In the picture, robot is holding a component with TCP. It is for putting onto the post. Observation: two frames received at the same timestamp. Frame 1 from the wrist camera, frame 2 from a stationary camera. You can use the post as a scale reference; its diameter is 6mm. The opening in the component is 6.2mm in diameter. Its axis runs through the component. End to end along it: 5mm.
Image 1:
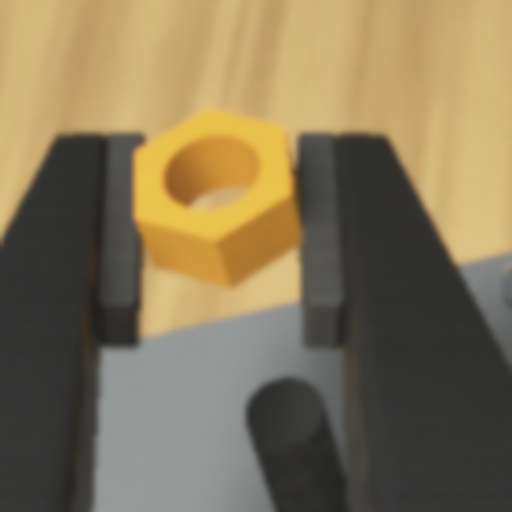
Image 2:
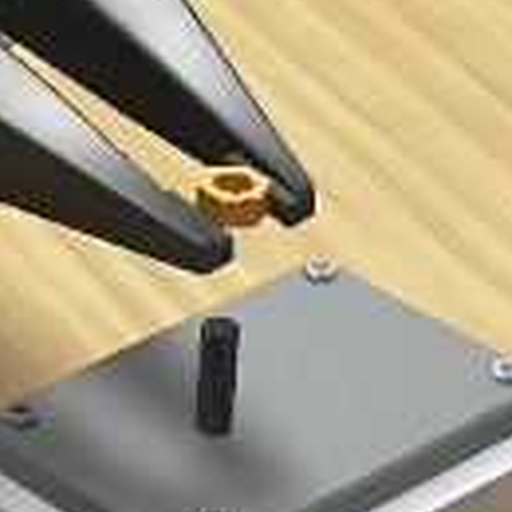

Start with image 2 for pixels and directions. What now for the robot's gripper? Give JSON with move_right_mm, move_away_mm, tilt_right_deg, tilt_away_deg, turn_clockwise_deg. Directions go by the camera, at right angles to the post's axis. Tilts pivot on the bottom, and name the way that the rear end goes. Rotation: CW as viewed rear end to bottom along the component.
{"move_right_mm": -0.5, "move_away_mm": 0.4, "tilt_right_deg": 0, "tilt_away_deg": 0, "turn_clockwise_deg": 0}
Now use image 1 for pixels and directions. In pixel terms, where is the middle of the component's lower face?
[227, 224]
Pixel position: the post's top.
[283, 409]
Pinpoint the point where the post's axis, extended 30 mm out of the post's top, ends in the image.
[194, 124]
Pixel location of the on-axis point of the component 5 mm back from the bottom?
[211, 173]
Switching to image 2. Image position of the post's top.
[220, 325]
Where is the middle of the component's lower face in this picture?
[231, 213]
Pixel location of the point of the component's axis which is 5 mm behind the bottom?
[233, 183]
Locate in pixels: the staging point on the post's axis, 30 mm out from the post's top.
[233, 151]
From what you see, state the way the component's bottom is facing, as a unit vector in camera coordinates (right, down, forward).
[0.02, 0.88, 0.48]
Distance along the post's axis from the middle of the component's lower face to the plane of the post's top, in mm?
20 mm
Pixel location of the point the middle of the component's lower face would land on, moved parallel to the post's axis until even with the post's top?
[223, 327]
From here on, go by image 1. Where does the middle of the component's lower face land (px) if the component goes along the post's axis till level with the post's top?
[282, 401]
